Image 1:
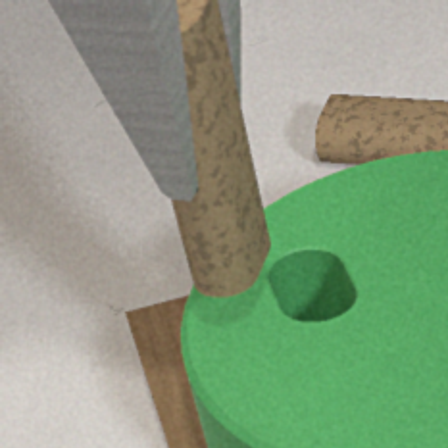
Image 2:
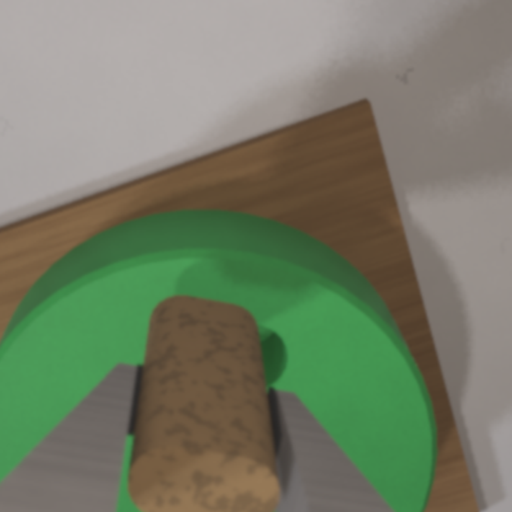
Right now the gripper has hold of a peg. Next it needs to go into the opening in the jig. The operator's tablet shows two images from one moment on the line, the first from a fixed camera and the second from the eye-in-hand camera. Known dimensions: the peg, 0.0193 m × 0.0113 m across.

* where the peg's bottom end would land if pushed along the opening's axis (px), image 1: [242, 305]
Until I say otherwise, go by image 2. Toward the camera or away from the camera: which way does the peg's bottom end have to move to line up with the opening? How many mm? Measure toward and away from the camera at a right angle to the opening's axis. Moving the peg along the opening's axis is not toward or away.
away, 12.3 mm
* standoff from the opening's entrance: 9.8 mm
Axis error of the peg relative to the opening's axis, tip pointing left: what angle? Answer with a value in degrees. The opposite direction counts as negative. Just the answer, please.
0
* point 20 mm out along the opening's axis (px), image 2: [235, 417]
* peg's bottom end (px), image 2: [203, 328]
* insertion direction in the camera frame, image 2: [-0.01, -0.44, 0.90]
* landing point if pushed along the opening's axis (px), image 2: [203, 307]
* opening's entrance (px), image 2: [231, 365]
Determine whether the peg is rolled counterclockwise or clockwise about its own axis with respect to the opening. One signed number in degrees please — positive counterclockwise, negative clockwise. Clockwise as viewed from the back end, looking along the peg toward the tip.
-30
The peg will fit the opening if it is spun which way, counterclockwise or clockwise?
counterclockwise
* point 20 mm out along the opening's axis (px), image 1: [294, 192]
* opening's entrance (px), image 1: [311, 283]
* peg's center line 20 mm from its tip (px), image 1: [209, 167]
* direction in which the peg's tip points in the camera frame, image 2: [0.00, -0.44, 0.90]
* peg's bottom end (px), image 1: [232, 262]
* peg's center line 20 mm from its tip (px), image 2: [203, 380]
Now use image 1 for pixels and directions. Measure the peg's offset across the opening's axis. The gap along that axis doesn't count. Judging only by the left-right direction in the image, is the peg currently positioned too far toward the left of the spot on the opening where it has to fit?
Yes
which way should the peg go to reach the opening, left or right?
right
